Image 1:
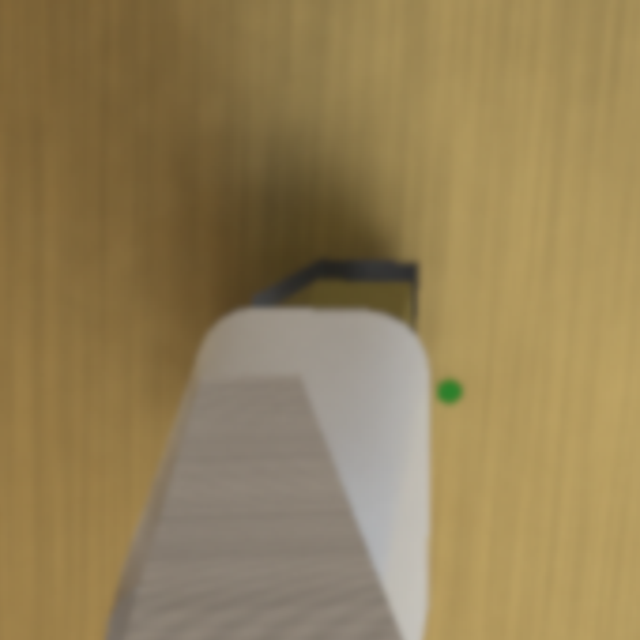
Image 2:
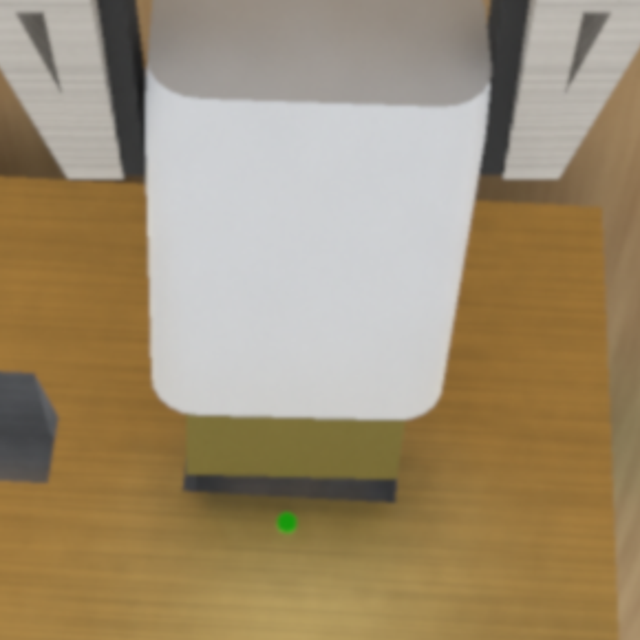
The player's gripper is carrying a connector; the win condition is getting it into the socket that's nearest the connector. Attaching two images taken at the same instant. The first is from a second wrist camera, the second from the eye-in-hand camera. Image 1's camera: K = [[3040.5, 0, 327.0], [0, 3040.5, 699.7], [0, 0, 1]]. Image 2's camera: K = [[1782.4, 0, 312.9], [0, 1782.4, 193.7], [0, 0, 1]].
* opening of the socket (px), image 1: (331, 387)
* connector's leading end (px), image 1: (335, 406)
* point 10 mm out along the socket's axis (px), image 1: (335, 450)
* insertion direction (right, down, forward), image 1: [-0.03, -0.54, 0.84]
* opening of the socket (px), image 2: (293, 441)
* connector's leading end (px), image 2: (291, 429)
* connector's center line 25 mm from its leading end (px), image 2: (303, 264)
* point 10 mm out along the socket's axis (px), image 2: (292, 392)
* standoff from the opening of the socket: 3.0 mm
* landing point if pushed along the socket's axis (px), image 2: (292, 443)
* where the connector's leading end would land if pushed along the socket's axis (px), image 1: (333, 388)

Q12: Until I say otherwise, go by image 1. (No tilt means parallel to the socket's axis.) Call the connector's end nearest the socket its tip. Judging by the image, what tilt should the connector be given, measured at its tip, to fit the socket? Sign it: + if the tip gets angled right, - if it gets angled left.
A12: -8°

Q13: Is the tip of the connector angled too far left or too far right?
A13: Too far right

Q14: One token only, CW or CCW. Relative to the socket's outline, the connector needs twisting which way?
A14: CW

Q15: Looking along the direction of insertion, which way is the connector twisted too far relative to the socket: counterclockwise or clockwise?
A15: counterclockwise

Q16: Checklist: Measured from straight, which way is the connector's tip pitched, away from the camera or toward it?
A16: The tip is pitched 3° away from the camera.

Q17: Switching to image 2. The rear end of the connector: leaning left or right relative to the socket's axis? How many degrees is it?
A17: 3 degrees right
